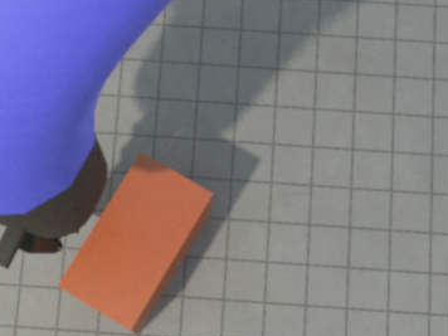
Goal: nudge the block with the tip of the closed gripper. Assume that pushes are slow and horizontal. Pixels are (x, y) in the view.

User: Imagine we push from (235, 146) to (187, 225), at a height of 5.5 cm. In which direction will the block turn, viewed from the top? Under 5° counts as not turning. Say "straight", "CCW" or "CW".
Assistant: CW
